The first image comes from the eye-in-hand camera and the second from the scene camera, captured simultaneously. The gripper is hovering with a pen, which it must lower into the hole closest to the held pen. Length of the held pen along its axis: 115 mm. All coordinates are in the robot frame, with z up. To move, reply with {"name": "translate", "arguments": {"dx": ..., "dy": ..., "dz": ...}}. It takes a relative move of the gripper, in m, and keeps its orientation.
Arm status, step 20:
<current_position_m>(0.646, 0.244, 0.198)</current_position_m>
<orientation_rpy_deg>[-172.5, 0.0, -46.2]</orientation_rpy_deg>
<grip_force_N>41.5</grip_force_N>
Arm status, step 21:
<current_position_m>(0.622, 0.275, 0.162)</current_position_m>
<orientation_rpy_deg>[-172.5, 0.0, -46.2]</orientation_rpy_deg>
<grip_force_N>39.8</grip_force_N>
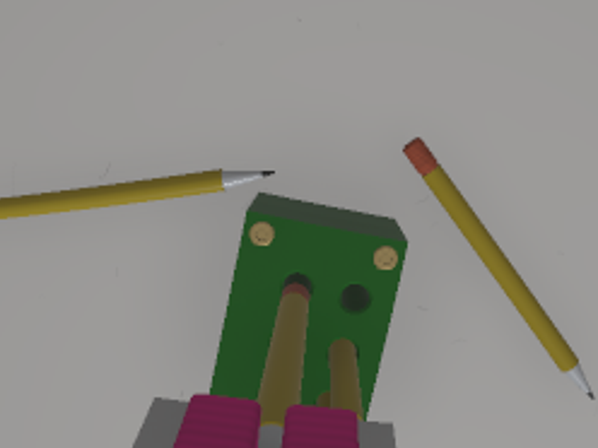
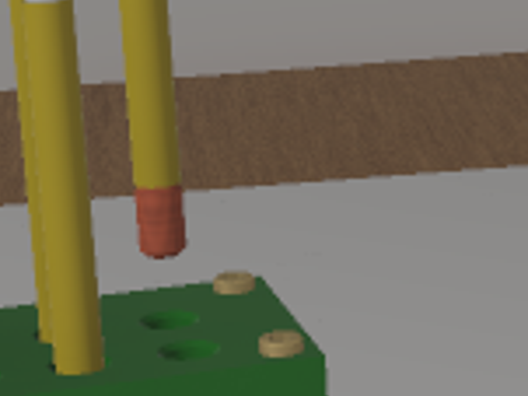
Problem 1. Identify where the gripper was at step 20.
(0.646, 0.244, 0.198)

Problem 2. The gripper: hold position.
{"name": "translate", "arguments": {"dx": 0.000, "dy": 0.000, "dz": 0.000}}
